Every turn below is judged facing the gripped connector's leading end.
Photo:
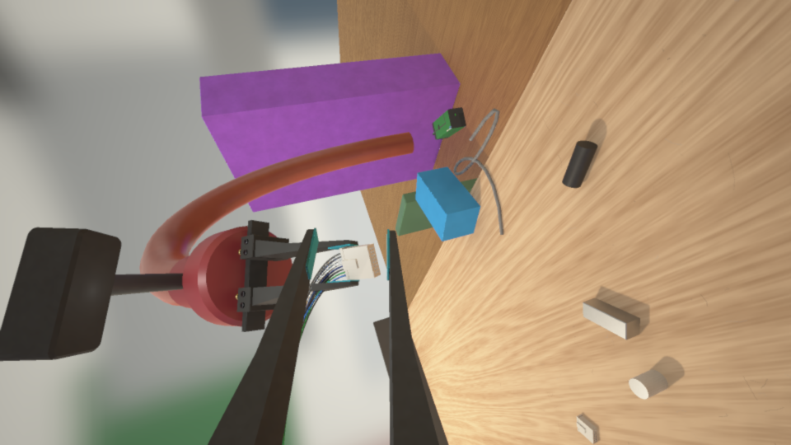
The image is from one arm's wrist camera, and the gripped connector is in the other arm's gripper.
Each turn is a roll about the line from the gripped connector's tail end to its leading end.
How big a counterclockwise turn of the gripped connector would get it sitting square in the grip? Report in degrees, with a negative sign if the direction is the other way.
-17.8

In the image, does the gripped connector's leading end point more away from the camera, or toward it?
Toward

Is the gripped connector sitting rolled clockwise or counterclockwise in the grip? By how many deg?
17.8 deg counterclockwise
